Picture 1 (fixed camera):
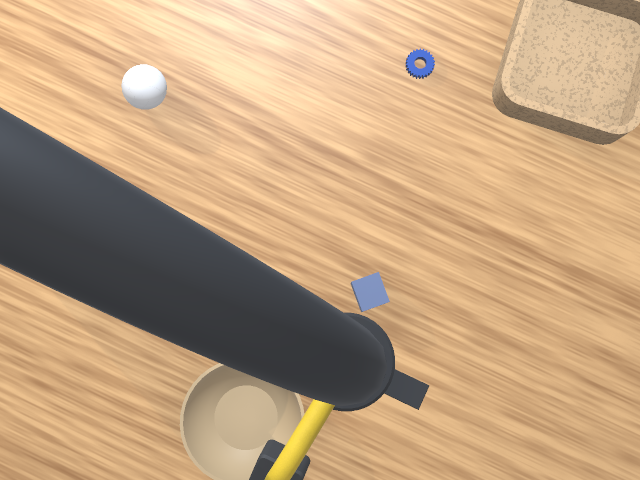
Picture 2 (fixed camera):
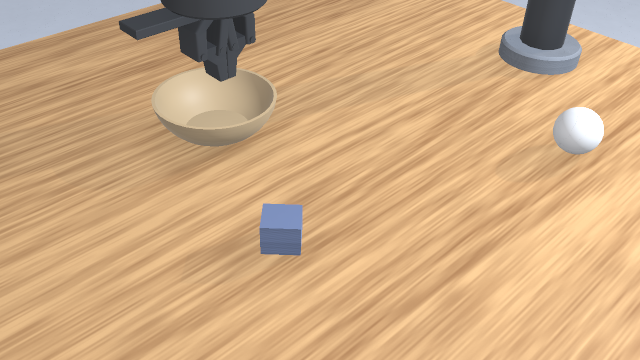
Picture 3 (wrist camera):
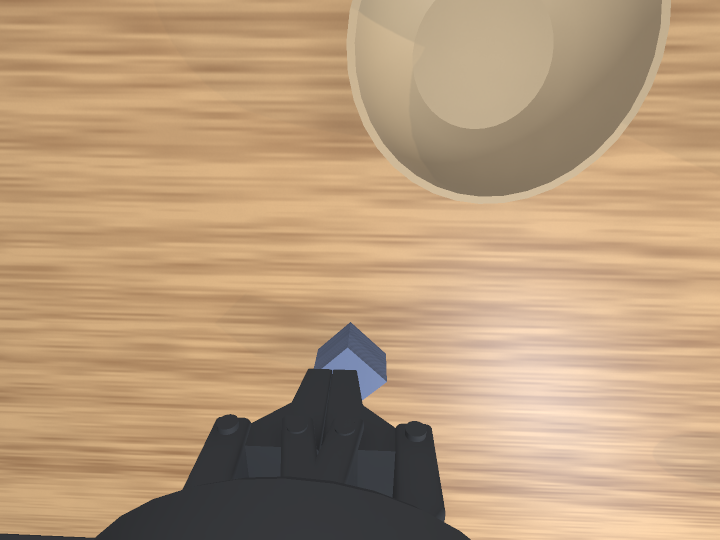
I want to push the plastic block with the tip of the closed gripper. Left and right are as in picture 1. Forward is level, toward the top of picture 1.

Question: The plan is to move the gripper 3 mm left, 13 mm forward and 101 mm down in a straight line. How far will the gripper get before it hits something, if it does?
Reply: All the way
